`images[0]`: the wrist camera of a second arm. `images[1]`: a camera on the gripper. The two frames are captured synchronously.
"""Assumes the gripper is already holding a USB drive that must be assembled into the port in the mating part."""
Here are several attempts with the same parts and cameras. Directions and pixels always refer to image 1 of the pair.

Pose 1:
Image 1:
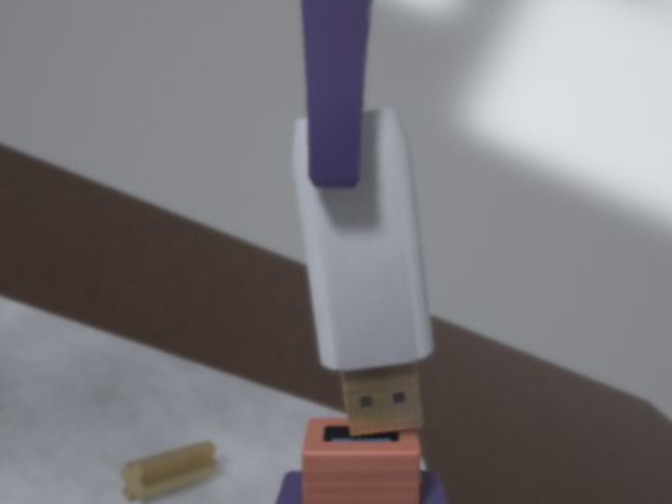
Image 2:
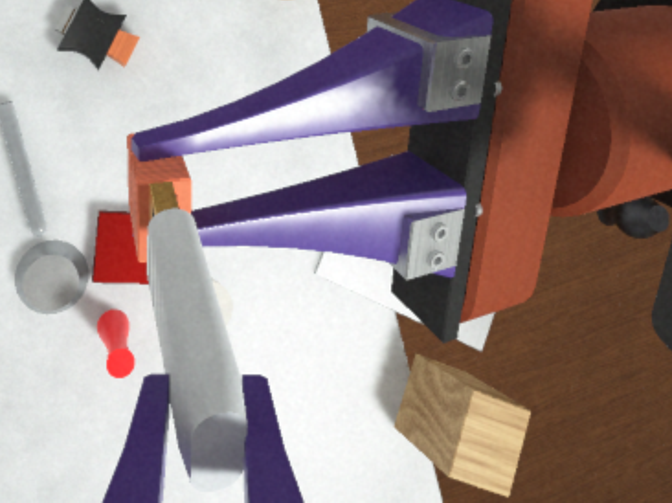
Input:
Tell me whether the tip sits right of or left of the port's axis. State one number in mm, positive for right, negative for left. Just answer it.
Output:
+4.1
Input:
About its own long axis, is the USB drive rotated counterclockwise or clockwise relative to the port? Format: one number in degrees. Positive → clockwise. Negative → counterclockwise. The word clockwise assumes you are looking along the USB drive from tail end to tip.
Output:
0.0
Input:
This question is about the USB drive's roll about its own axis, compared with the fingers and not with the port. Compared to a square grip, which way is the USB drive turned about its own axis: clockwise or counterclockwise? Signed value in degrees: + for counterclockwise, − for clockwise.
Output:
-1.6
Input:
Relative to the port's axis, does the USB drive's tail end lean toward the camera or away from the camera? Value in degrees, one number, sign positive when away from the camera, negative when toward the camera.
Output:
-1.2
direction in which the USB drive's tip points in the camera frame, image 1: [0.12, 0.98, 0.13]
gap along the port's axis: 0.9 mm

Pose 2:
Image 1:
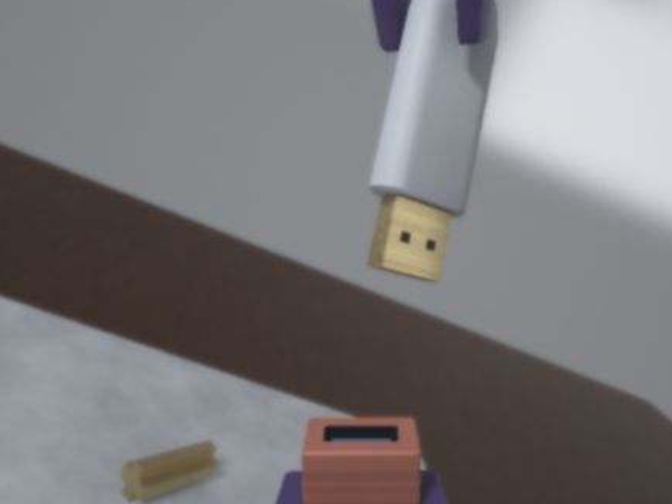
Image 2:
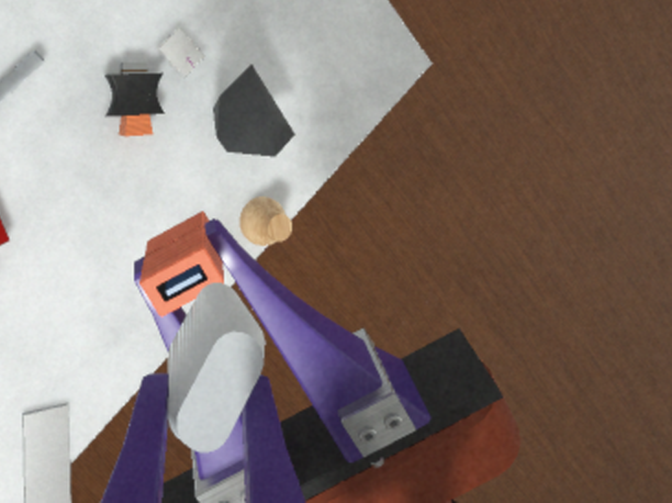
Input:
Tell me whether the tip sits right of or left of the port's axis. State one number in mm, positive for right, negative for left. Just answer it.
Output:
+6.8
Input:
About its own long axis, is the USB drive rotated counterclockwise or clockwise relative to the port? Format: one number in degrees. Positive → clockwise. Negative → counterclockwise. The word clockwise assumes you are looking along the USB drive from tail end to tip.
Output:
-30.0
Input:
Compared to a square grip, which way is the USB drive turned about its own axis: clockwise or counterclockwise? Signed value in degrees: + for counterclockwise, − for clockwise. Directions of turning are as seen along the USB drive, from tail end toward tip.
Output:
-29.1
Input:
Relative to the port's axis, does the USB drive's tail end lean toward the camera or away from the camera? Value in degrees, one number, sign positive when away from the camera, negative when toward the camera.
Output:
+17.4
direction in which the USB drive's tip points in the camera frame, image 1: [-0.21, 0.96, -0.18]
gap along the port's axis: 25.8 mm

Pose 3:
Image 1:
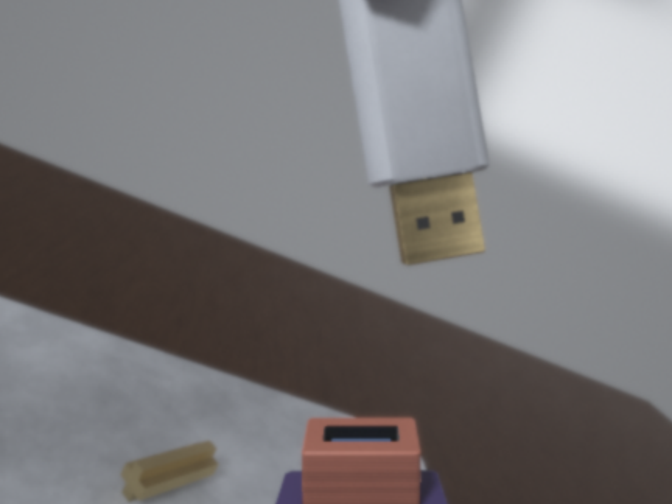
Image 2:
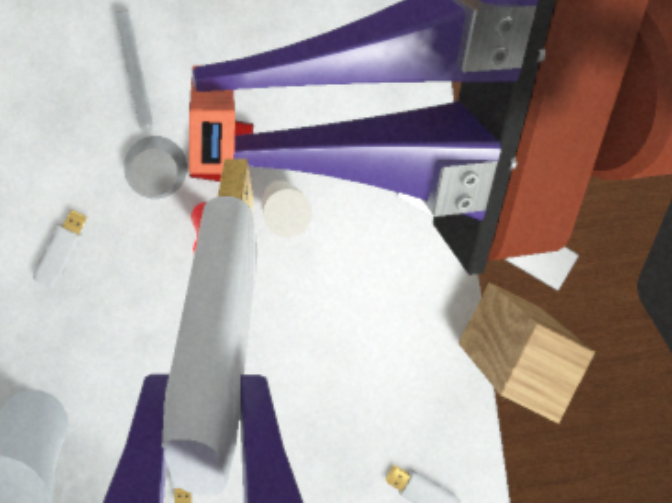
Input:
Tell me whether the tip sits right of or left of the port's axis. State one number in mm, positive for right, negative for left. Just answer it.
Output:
+12.5
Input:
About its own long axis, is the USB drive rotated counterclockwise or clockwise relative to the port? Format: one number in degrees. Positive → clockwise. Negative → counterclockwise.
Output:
-7.9
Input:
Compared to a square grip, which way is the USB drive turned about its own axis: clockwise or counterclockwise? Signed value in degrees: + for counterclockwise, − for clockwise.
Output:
+8.5
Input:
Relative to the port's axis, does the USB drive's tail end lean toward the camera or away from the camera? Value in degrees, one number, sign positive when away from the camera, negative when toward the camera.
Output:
+7.4
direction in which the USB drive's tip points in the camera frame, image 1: [0.16, 0.99, -0.03]
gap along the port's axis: 30.5 mm

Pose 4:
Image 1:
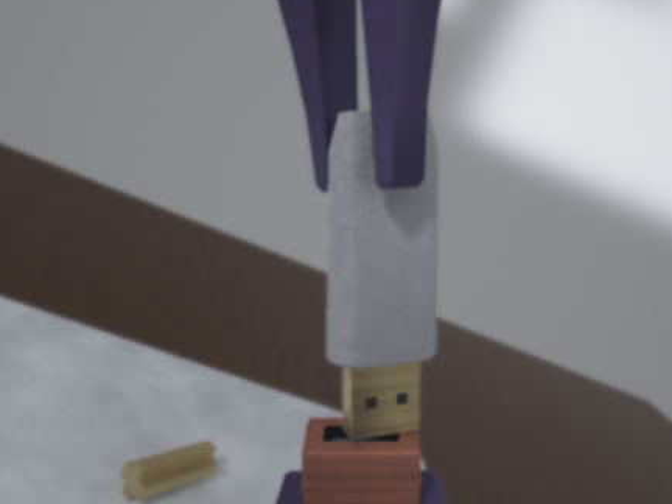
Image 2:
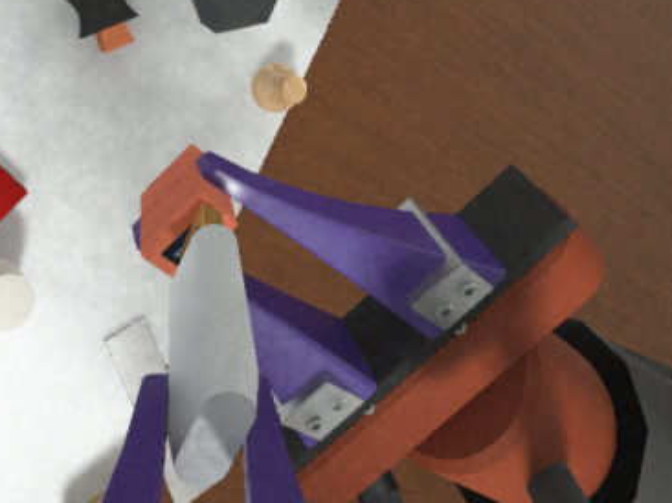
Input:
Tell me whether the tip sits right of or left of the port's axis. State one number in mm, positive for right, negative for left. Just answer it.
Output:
+3.2
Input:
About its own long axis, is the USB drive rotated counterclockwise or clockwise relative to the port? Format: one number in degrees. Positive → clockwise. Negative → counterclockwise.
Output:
-19.5
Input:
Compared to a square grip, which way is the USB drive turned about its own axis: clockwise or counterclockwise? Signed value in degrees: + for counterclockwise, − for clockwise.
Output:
-22.4
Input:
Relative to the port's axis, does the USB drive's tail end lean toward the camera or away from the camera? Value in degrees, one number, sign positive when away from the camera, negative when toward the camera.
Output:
+5.0
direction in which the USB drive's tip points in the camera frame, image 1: [-0.01, 1.00, 0.02]
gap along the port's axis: 0.5 mm
